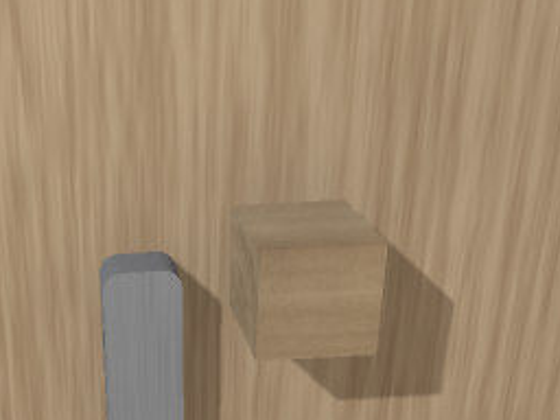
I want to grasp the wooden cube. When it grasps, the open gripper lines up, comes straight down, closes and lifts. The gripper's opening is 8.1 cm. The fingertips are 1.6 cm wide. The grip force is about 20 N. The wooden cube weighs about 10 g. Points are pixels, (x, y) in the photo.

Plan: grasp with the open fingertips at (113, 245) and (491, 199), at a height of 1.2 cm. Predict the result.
It's held firmly, and lifts cleanly.
